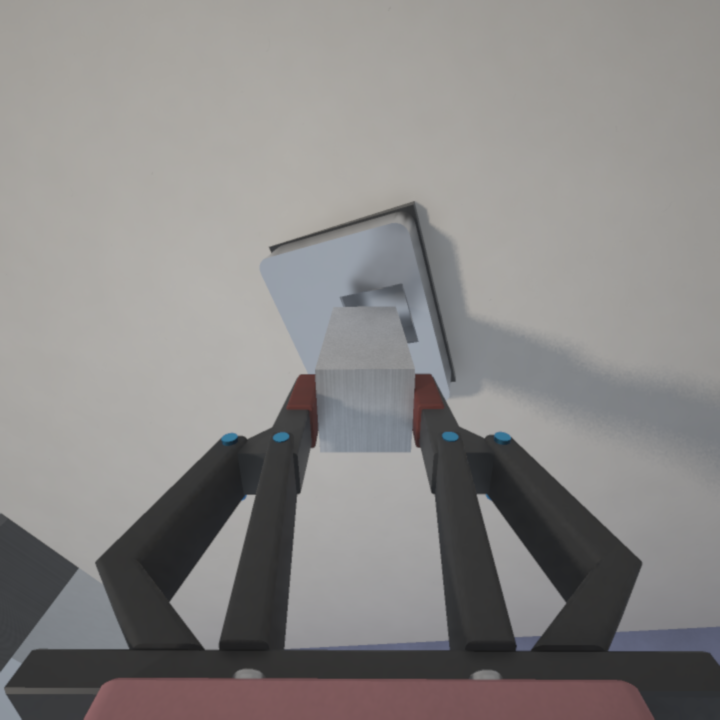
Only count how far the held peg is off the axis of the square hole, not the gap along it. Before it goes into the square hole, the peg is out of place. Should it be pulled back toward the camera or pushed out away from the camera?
Pulled back
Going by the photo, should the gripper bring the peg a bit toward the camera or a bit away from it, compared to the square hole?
A bit toward the camera, 3.1 mm.
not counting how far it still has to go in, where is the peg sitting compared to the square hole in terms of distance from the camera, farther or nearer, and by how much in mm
farther, 3.1 mm
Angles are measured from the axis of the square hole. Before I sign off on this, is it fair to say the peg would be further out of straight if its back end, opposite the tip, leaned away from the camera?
No
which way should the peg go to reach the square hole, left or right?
right
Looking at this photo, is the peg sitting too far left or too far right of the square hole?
It's sitting too far left.
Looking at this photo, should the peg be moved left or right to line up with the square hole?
It should be moved right.
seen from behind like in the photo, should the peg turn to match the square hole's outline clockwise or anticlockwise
anticlockwise
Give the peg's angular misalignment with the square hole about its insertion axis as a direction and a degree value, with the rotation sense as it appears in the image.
clockwise 16 deg
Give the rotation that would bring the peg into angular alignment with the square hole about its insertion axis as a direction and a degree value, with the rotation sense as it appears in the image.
anticlockwise 16 deg
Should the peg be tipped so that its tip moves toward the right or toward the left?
Its tip should move toward the right.
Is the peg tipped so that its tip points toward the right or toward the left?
Its tip points toward the left.
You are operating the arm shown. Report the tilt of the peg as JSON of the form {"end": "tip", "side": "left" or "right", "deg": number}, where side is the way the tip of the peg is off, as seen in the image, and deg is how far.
{"end": "tip", "side": "left", "deg": 8}
